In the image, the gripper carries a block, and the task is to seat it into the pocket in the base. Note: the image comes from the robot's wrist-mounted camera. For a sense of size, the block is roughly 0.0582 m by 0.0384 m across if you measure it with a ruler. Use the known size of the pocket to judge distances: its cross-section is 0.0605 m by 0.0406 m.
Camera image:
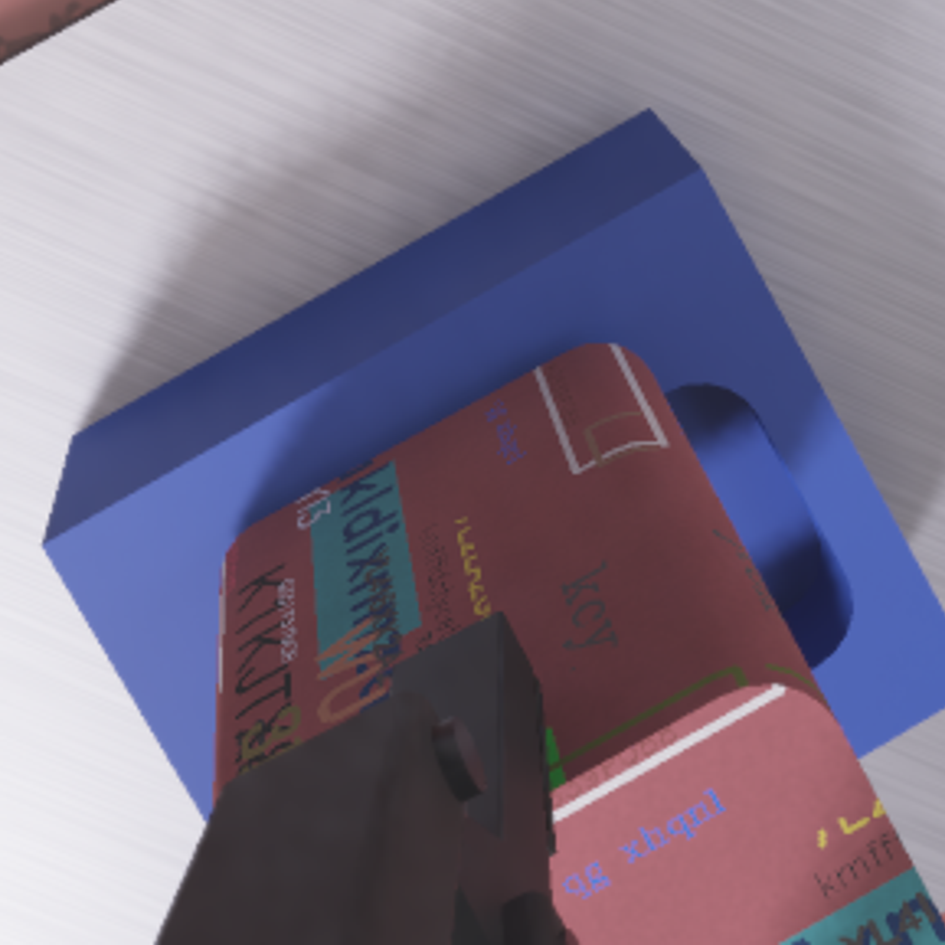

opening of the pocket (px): [591, 618]
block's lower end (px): [484, 568]
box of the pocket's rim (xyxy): [297, 357, 877, 878]
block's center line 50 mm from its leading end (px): [554, 854]
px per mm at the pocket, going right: 8.1
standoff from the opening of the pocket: 2.2 mm
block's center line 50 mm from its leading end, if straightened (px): [546, 837]
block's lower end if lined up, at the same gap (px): [594, 627]
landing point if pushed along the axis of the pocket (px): [482, 559]

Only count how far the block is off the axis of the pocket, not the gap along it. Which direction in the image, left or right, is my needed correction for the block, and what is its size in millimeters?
Right, 10.9 mm

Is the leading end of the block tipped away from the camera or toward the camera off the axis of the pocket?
toward

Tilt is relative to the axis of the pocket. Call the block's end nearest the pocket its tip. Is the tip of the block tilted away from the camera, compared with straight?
No

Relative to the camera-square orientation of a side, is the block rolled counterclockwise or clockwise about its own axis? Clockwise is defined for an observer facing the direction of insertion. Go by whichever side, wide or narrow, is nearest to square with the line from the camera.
counterclockwise

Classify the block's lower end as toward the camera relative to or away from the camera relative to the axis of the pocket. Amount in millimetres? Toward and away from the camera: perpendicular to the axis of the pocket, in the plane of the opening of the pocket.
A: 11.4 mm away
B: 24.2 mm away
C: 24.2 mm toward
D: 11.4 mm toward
D

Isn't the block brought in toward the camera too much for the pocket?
Yes

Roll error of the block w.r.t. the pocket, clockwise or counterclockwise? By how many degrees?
clockwise, 1°
